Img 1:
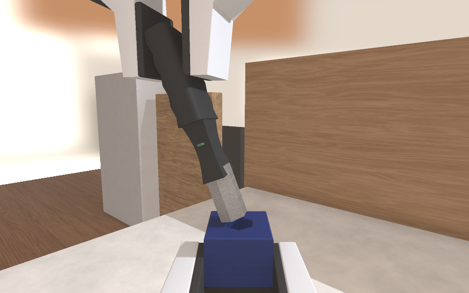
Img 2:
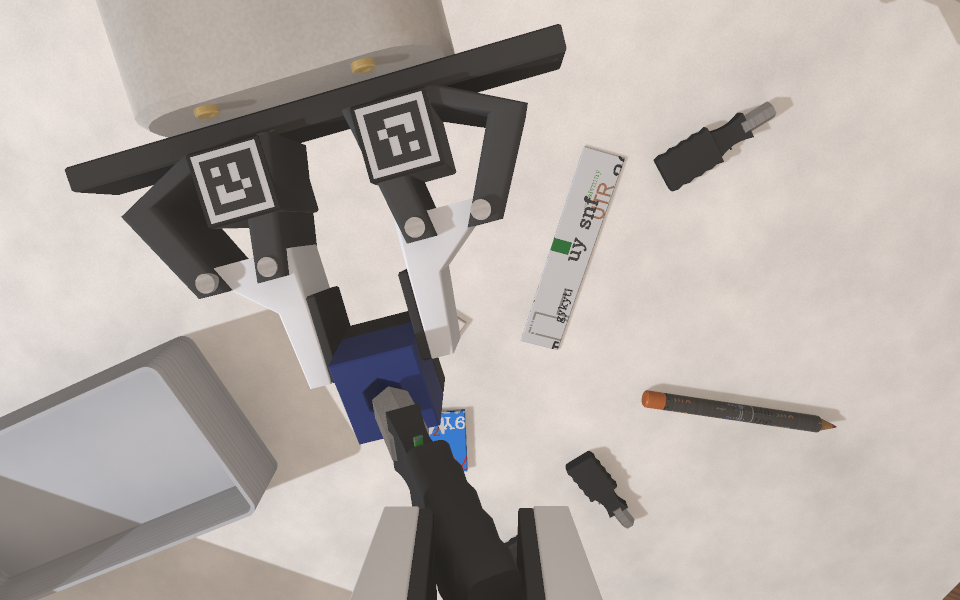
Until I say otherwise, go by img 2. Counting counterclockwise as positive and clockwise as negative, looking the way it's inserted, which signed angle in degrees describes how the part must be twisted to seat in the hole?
11°
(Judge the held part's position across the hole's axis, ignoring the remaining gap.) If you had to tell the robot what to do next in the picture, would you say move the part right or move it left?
I'd say move it left.
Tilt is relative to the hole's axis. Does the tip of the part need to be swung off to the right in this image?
Yes.
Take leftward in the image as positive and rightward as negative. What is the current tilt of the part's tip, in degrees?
20°
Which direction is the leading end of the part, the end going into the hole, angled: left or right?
left
